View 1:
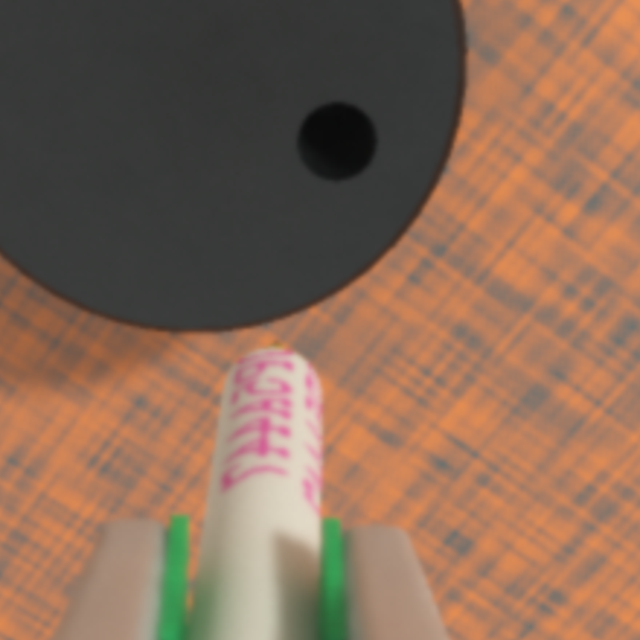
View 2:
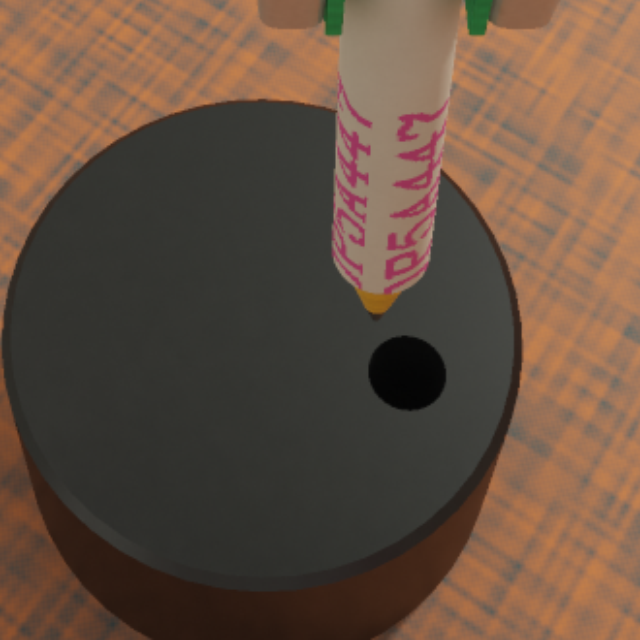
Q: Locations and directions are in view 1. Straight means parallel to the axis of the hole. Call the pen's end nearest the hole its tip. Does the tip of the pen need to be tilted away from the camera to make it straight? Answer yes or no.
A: no
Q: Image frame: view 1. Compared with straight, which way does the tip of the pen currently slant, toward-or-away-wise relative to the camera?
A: Away from the camera
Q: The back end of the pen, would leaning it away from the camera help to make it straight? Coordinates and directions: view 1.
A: Yes
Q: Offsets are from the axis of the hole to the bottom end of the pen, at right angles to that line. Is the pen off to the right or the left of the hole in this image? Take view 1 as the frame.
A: The left
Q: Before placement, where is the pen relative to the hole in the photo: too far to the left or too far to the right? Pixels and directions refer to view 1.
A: It's too far to the left.
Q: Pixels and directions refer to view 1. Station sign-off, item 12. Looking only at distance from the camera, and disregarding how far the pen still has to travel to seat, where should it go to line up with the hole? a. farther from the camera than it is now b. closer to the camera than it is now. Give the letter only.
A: b
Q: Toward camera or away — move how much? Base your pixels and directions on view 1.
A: 11 mm toward the camera.
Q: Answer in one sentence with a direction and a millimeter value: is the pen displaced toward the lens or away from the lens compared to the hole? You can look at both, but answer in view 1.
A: It is displaced 11 mm away from the lens.
